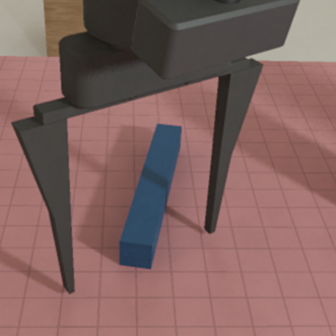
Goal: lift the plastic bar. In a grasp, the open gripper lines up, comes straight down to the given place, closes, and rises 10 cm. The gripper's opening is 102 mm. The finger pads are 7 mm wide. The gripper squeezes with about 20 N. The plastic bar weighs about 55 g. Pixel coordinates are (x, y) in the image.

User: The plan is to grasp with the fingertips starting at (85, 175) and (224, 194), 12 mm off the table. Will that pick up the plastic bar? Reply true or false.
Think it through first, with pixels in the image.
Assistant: Way in: clear.
The fingers overlap it by 8 mm from their tips.
Width at the pads: 20 mm
Once gripped, the pads press on it head-on.
Weight: about 55 g
Center of mass: (154, 187), 1 mm horizontally from the middle of where it's gripped
The pads can hold that.
Answer: true
